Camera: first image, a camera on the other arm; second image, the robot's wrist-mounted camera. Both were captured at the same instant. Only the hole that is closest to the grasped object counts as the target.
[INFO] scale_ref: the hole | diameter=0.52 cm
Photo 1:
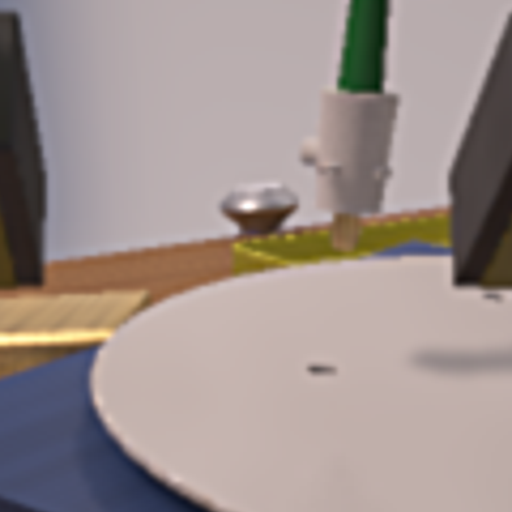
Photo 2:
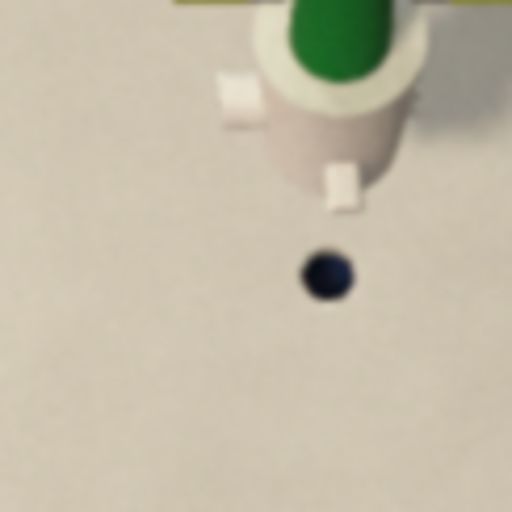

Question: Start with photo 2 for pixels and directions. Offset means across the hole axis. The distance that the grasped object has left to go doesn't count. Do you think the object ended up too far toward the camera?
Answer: No
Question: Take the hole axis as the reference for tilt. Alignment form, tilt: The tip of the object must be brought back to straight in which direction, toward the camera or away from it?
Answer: The tip must be brought back 3° away from the camera.
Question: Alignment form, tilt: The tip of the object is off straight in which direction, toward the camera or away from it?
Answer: The tip is off straight by 3° toward the camera.
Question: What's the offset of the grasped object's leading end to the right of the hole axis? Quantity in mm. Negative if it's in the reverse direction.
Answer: -1.3
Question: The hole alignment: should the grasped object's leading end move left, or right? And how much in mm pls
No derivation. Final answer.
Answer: Right, 1.3 mm
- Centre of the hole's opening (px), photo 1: [323, 369]
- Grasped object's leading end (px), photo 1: [343, 249]
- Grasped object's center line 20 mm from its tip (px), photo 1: [356, 128]
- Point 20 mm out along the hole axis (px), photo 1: [332, 255]
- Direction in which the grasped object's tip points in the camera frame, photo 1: [-0.06, 0.92, 0.40]
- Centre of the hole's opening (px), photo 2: [328, 274]
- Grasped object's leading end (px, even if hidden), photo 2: [329, 164]
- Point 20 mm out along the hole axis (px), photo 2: [338, 211]
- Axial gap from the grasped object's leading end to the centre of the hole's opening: 20.4 mm
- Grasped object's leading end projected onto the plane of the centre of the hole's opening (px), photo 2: [321, 233]
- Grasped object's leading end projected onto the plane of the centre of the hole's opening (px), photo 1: [333, 363]
